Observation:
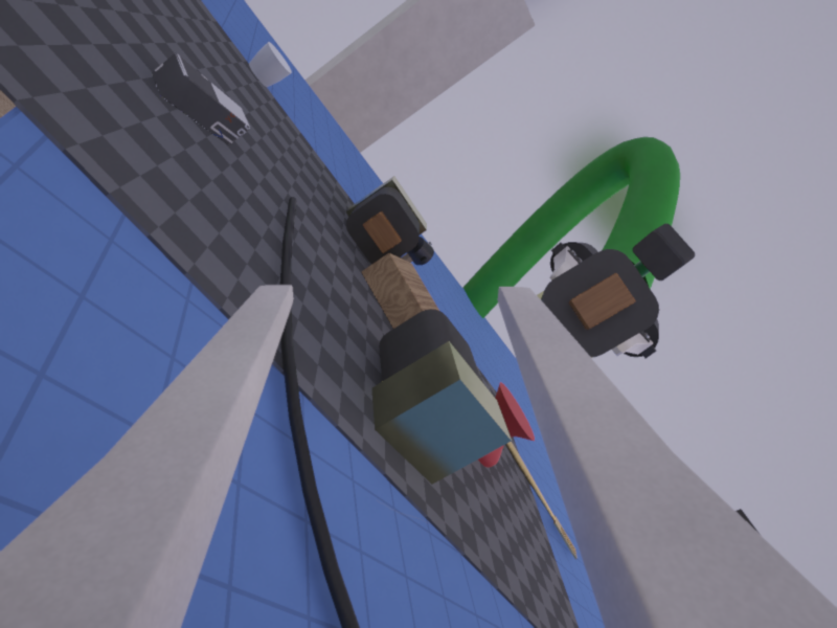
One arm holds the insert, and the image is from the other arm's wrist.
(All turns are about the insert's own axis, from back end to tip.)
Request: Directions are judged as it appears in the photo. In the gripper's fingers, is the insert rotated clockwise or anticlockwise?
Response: clockwise
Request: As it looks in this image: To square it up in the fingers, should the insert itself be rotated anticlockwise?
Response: yes
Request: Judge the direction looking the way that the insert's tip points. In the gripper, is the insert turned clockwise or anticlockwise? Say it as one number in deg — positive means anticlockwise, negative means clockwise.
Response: 8
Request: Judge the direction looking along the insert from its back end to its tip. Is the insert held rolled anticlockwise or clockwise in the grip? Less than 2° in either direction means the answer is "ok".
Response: anticlockwise
